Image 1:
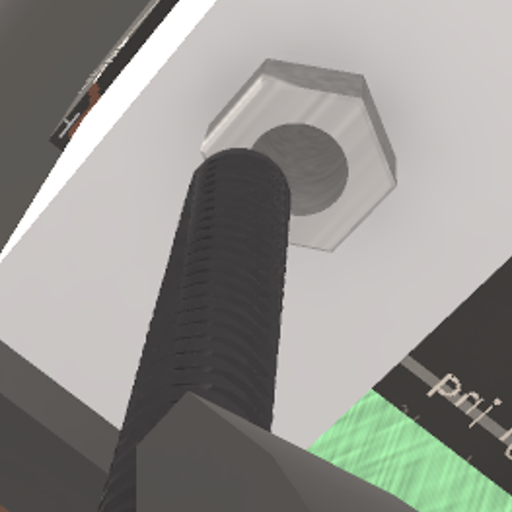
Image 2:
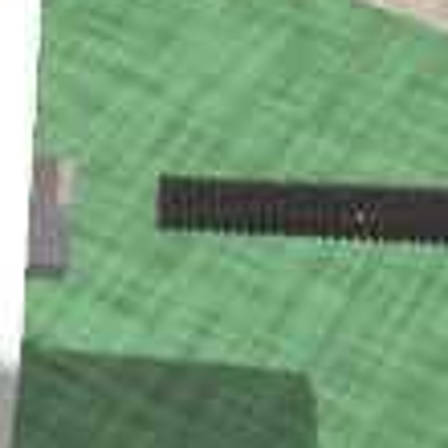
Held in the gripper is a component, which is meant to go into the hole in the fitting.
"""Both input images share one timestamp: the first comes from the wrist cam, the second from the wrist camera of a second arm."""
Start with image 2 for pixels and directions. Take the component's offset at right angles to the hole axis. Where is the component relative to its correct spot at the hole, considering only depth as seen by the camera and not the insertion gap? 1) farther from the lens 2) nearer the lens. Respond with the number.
2
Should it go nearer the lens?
No
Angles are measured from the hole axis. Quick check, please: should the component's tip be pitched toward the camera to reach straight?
No
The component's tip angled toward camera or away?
toward
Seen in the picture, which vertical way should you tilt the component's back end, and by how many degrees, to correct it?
Down, 1.8°
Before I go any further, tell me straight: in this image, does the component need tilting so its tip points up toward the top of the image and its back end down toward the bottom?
Yes
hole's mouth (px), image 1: (297, 170)
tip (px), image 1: (240, 192)
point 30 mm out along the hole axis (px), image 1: (265, 365)
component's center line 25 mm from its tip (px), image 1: (209, 364)
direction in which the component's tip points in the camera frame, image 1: [0.15, -0.29, 0.94]
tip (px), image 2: (160, 202)
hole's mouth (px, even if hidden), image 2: (70, 220)
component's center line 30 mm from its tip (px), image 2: (393, 214)
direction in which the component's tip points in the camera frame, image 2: [-0.99, -0.05, 0.09]
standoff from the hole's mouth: 11.4 mm
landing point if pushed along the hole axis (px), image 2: (73, 195)
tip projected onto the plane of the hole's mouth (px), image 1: (254, 136)
